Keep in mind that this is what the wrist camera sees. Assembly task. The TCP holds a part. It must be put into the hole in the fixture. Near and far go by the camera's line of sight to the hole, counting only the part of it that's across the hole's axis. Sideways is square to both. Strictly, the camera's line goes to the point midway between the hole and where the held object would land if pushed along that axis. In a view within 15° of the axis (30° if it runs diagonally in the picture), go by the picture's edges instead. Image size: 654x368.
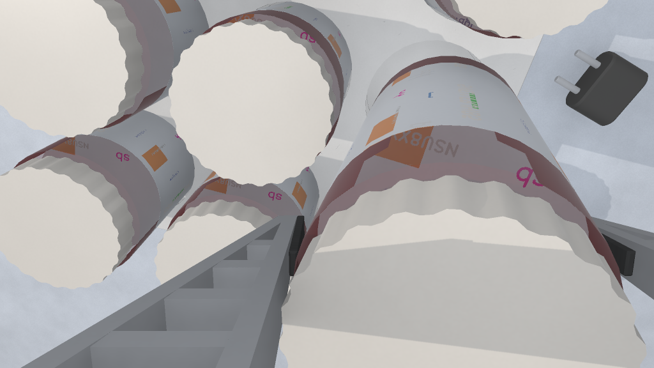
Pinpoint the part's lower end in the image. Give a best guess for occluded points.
x=442, y=130

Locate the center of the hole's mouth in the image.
x=428, y=105

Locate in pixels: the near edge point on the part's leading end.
x=416, y=66

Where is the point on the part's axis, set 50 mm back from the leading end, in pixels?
x=443, y=178

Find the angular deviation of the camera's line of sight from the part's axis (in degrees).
17.6 degrees

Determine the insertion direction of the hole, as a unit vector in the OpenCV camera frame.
[0.10, -0.41, 0.91]

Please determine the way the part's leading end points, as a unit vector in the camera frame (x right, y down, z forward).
[0.22, -0.41, 0.89]

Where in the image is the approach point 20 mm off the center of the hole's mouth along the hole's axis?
x=433, y=116

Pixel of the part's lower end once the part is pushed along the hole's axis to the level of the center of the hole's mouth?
x=431, y=103

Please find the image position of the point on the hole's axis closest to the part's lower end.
x=439, y=132

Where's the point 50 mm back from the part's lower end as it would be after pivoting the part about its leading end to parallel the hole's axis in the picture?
x=463, y=179

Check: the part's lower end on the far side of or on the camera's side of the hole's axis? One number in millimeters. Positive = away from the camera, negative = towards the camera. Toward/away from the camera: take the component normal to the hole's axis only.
-0.4
